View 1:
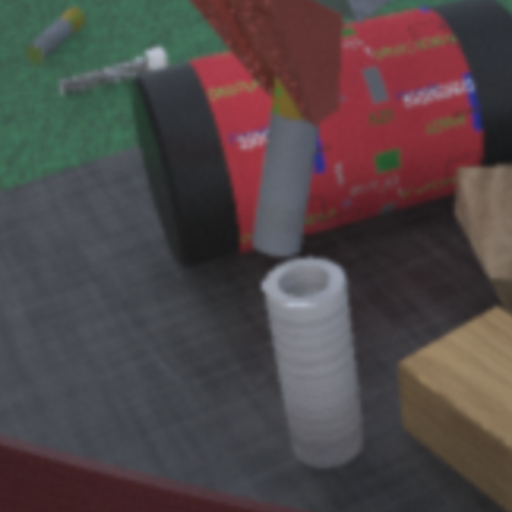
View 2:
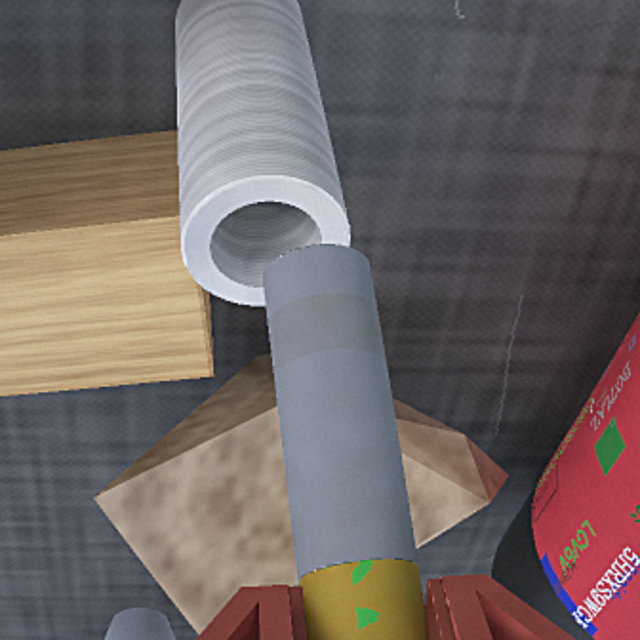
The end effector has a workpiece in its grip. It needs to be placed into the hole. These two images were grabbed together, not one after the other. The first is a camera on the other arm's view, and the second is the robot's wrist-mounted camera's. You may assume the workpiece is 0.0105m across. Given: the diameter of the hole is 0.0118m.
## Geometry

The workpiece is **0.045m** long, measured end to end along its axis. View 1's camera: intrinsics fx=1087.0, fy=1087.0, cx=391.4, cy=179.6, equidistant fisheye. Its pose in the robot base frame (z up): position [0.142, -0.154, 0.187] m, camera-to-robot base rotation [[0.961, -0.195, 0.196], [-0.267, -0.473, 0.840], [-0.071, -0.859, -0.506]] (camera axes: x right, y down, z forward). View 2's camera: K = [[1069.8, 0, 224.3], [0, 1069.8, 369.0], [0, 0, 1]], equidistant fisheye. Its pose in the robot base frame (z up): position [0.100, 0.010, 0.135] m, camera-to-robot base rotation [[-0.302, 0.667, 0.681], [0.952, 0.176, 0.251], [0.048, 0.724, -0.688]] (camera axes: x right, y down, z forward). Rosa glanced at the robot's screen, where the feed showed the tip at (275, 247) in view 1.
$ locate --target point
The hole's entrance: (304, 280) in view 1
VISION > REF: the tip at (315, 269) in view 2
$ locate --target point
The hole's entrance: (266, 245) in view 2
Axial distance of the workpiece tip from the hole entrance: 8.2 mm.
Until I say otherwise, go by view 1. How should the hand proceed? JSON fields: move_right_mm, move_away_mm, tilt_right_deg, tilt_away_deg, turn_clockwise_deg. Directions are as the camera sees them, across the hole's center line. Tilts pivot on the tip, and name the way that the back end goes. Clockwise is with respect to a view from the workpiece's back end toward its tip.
{"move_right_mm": 5.0, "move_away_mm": -2.3, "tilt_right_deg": -16, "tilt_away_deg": -10, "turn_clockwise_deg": 0}
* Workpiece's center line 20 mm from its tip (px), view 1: (288, 160)
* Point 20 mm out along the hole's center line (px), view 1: (293, 203)
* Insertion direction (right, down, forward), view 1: [0.07, 0.86, 0.51]
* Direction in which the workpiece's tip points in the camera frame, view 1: [-0.17, 0.93, 0.31]
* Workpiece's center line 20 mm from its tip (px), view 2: (343, 463)
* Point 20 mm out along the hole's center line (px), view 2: (282, 386)
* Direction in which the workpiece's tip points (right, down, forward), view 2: [-0.09, -0.90, 0.42]
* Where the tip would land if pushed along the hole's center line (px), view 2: (306, 217)
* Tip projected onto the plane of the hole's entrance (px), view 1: (280, 277)
